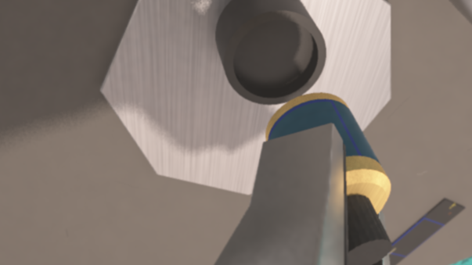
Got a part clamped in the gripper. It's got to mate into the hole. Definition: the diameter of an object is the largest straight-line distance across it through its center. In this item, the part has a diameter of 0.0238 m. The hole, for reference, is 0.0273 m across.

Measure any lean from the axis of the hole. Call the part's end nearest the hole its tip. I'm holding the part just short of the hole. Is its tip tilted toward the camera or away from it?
Toward the camera.
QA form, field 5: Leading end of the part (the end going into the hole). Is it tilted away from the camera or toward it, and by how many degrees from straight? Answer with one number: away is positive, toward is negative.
-3°
